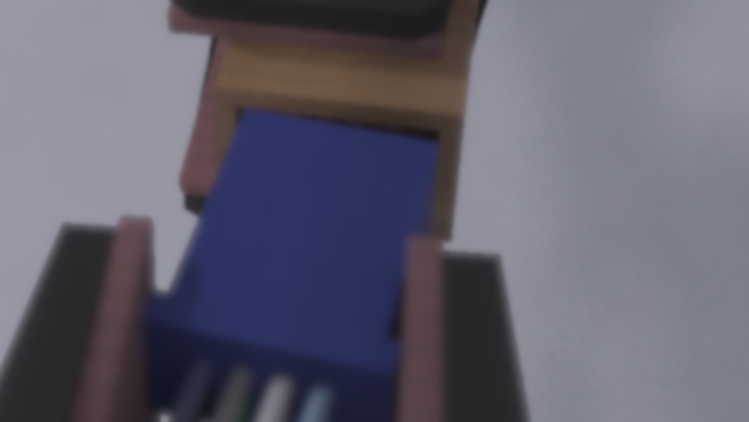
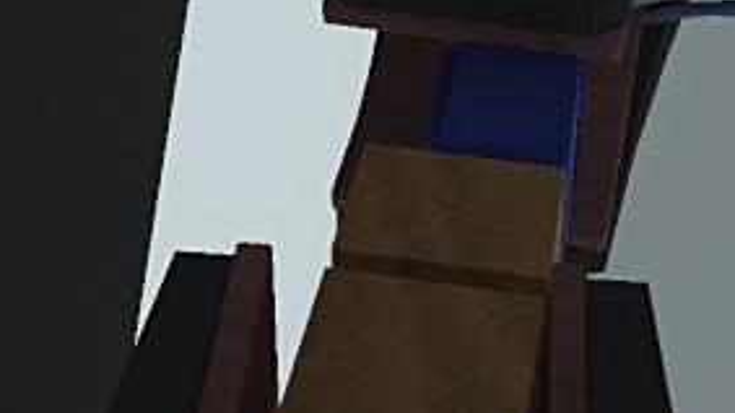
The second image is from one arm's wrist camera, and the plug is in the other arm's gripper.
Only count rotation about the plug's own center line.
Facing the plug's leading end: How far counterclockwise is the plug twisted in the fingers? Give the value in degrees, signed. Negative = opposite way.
0
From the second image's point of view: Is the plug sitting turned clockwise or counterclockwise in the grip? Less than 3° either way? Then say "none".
none
